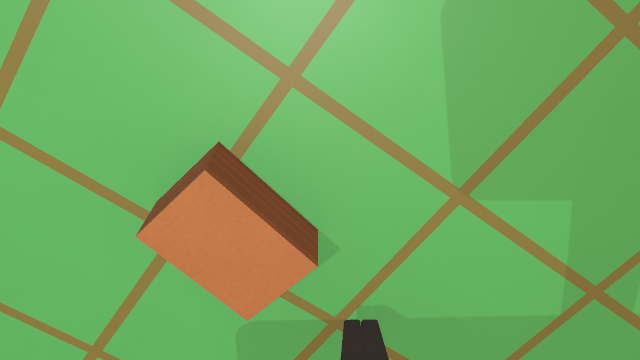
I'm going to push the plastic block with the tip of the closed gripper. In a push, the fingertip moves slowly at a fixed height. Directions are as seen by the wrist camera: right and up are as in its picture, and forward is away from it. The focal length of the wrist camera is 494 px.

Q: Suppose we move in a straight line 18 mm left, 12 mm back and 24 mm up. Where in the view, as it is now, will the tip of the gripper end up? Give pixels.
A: (283, 256)

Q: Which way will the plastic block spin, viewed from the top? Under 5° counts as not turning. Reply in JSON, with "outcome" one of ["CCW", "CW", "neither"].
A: {"outcome": "CCW"}

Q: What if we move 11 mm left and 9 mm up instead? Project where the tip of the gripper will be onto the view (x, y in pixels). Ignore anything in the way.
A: (315, 308)
